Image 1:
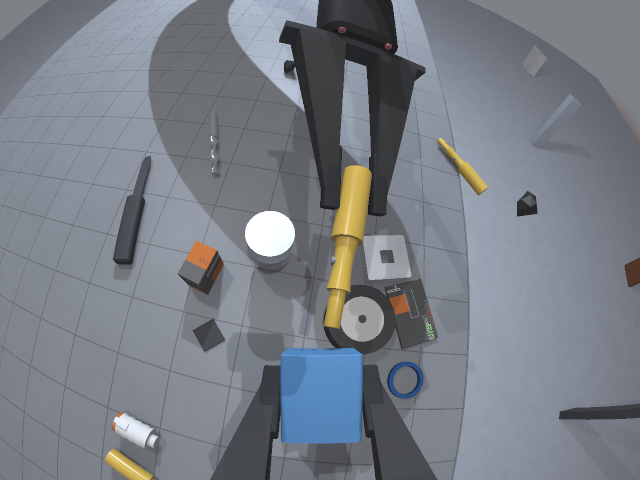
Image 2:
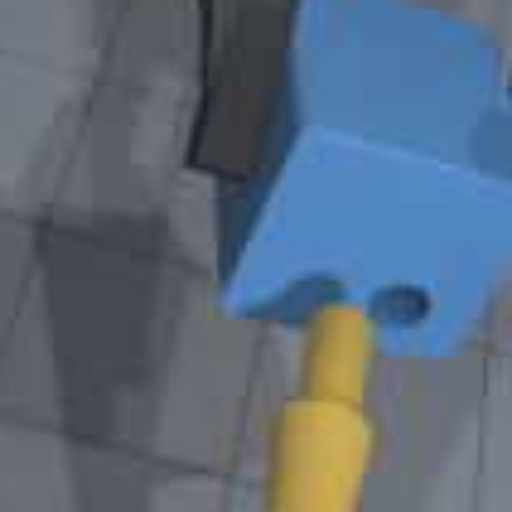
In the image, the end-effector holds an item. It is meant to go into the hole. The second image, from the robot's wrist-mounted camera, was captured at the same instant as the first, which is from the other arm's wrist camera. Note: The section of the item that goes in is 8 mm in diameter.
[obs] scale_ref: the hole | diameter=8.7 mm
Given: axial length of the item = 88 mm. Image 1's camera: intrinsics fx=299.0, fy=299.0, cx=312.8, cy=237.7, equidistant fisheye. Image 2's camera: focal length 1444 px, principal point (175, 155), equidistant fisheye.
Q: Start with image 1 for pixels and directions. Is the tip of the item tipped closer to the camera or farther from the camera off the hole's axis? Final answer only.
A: Closer

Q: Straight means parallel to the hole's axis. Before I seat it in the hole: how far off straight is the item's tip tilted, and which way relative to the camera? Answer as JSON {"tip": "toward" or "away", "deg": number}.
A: {"tip": "toward", "deg": 5}

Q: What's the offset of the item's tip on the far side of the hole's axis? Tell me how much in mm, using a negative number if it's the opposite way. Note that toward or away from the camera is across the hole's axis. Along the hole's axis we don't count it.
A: -4

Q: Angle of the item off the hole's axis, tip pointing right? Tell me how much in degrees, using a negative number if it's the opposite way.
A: -11

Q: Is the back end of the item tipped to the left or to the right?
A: right

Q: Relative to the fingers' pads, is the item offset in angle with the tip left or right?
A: Left
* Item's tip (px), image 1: (331, 327)
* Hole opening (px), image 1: (308, 349)
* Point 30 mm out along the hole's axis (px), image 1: (308, 290)
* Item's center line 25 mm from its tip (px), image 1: (340, 278)
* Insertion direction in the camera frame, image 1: [0.00, 0.96, -0.27]
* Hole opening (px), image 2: (398, 308)
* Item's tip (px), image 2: (340, 327)
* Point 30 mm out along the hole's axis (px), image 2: (426, 475)
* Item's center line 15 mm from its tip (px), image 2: (325, 413)
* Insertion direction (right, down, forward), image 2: [0.00, -0.60, 0.80]
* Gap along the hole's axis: 11 mm
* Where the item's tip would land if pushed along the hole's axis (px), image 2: (332, 268)
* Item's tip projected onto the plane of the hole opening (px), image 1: (331, 350)
